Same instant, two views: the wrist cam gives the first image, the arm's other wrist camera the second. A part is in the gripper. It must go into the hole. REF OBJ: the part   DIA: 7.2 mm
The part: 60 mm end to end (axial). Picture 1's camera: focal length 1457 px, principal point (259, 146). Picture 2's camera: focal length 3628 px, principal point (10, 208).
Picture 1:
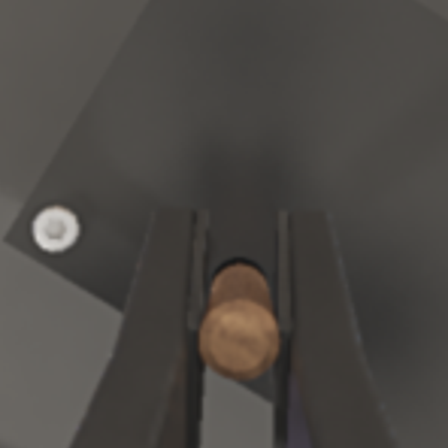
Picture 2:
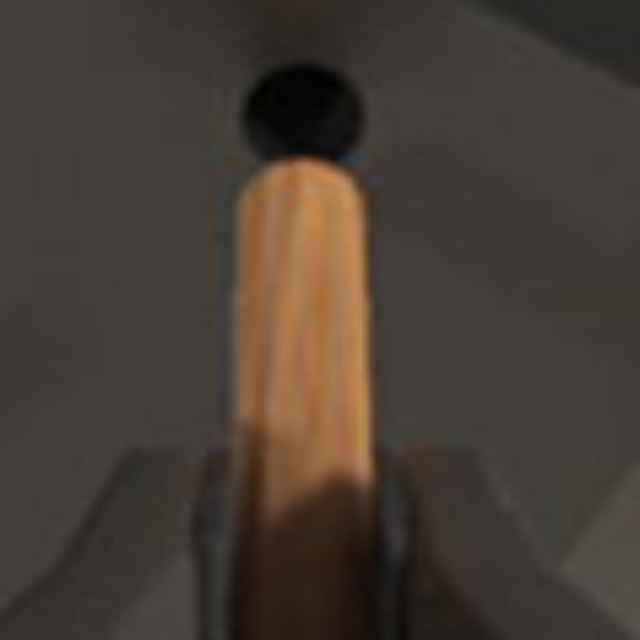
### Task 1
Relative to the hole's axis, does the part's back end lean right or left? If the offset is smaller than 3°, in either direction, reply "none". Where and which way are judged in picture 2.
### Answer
none

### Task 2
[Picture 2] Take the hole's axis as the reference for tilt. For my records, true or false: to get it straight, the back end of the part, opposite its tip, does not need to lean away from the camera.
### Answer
True

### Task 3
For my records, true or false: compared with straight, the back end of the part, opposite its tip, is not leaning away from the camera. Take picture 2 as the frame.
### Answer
False
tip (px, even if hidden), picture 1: (240, 292)
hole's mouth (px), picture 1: (238, 285)
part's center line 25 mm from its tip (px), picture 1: (239, 308)
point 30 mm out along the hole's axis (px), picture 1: (237, 329)
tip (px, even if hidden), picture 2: (300, 204)
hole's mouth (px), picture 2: (302, 119)
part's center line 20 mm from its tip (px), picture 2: (301, 404)
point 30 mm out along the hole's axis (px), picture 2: (304, 359)
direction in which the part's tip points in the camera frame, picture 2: [0.06, -0.55, 0.83]
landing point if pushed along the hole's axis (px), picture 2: (299, 130)
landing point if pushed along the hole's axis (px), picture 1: (240, 279)
